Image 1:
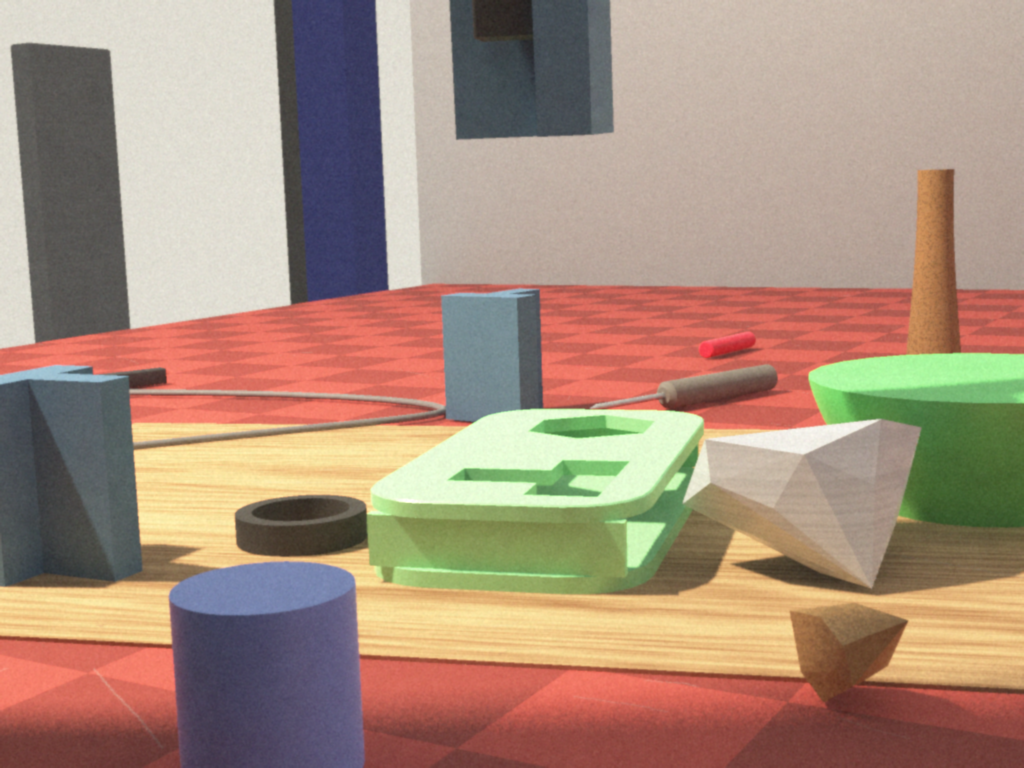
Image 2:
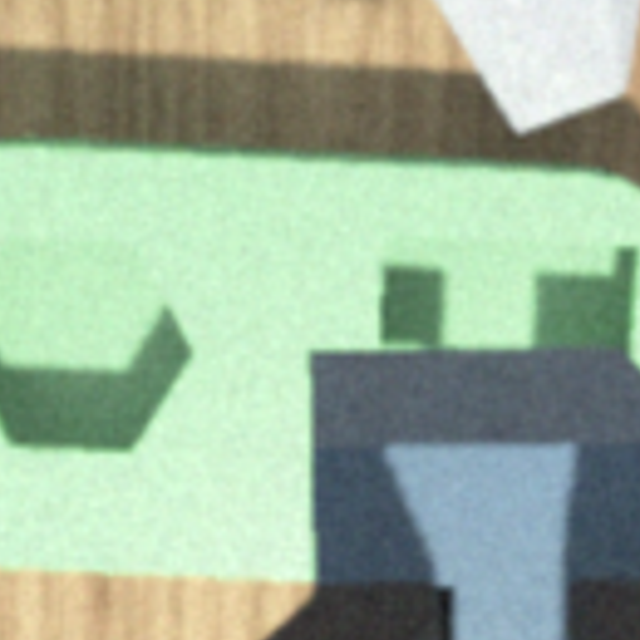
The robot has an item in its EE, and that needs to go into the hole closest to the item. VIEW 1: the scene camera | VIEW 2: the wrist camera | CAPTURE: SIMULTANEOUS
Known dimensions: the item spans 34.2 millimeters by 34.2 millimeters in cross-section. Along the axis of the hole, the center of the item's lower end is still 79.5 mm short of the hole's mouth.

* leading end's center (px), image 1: x=531, y=136
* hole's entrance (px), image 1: x=533, y=476
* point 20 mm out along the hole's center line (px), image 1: x=531, y=392
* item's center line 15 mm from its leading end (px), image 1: x=528, y=71
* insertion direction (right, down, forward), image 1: [0.03, 0.99, 0.15]
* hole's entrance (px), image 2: x=503, y=367
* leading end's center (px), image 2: x=464, y=499
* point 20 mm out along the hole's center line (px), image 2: x=513, y=393
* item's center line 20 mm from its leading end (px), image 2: x=481, y=550
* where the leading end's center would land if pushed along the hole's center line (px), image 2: x=439, y=368
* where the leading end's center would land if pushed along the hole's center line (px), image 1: x=541, y=467
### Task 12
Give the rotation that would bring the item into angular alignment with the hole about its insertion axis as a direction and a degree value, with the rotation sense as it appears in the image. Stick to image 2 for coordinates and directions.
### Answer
clockwise 3 deg
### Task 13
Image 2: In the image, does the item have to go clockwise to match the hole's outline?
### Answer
Yes.
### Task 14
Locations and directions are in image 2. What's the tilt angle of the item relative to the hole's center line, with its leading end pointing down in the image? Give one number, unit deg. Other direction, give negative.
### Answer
0
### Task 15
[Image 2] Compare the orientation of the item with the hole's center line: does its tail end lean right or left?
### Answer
right
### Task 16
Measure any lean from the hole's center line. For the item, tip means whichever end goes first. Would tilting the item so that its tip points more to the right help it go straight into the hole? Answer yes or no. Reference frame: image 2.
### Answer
yes
